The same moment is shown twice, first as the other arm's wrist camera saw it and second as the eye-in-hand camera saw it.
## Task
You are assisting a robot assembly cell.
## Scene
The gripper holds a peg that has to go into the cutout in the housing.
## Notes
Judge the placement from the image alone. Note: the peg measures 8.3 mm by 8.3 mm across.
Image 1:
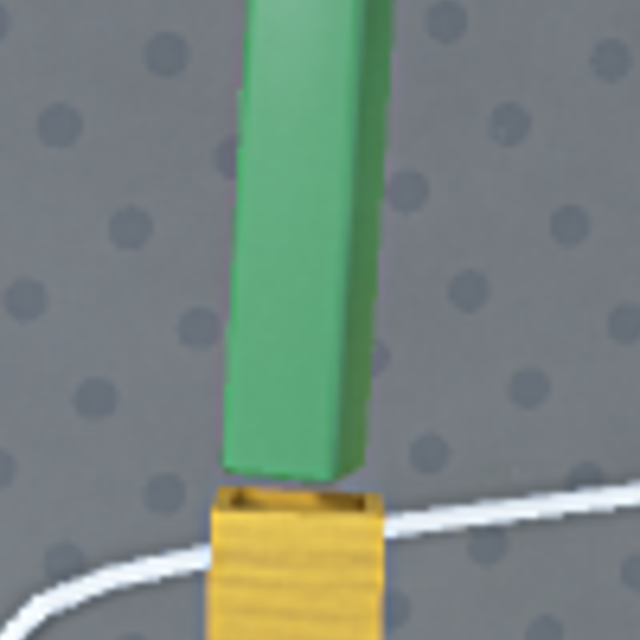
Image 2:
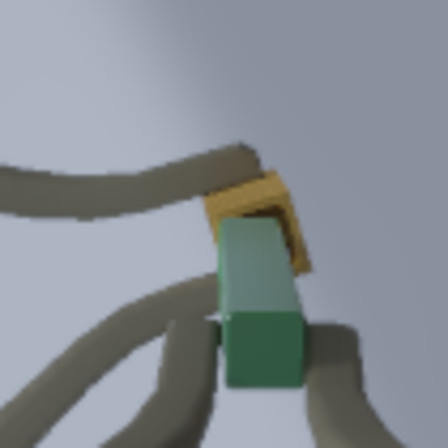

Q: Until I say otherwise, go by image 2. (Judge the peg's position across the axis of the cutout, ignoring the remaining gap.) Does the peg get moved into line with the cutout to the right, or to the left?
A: right
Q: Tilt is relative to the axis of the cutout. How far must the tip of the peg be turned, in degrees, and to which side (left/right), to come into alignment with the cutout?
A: 2 degrees, left
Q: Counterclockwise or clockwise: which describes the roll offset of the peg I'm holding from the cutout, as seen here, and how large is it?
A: Clockwise, 17°.
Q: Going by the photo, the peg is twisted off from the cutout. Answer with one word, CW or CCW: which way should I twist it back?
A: CCW
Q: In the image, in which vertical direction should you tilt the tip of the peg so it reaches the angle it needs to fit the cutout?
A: Down
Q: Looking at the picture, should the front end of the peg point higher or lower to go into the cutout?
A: lower
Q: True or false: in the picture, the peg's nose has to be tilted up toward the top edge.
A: False
